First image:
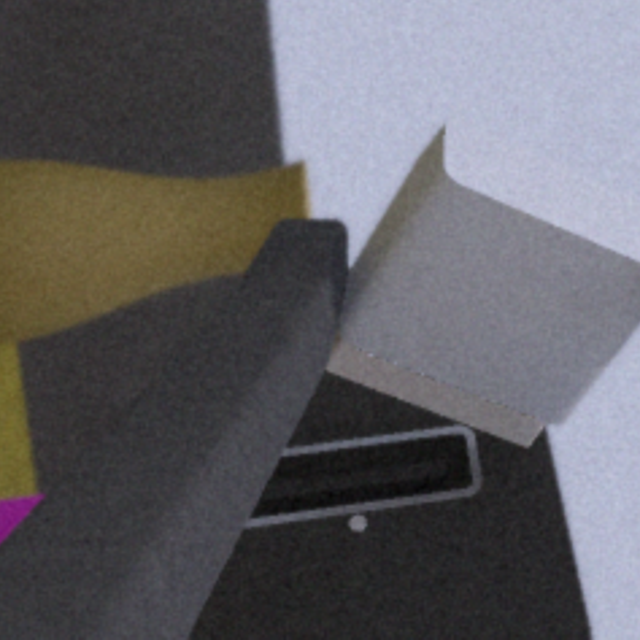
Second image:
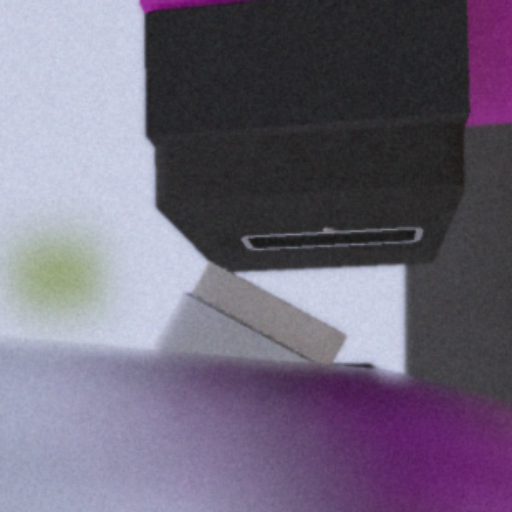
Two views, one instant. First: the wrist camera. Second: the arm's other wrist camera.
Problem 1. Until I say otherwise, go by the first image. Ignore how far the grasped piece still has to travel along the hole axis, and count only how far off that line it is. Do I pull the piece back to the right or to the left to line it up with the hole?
left

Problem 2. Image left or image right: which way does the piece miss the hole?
Image right

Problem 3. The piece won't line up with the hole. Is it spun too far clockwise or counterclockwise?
It's spun 9° too far clockwise.

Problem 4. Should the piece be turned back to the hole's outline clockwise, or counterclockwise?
counterclockwise

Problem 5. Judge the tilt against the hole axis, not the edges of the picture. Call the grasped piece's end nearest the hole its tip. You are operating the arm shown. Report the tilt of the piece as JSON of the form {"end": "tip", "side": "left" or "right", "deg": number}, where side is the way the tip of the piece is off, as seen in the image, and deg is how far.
{"end": "tip", "side": "left", "deg": 30}

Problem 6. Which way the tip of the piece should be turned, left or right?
It should be turned to the right.

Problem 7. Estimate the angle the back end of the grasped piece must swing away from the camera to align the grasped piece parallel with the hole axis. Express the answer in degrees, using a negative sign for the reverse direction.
-1

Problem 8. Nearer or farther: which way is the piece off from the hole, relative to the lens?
Farther
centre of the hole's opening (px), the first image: (355, 475)
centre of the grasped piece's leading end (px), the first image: (428, 387)
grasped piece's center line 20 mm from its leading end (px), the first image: (504, 276)
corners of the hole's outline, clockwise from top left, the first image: (239, 462), (465, 431), (473, 487), (236, 521)
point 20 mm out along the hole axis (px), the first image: (342, 364)
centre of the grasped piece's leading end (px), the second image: (277, 299)
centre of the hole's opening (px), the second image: (331, 239)
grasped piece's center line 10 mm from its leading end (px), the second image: (252, 346)
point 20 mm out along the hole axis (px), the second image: (333, 351)
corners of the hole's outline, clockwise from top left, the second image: (246, 237), (416, 228), (413, 240), (253, 248)
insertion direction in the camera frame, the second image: [-0.01, -1.00, 0.04]
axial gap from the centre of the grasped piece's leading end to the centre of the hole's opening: 1.0 cm
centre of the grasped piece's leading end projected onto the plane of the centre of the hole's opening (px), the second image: (277, 246)
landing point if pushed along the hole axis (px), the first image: (432, 438)

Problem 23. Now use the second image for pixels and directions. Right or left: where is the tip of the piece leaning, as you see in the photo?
right
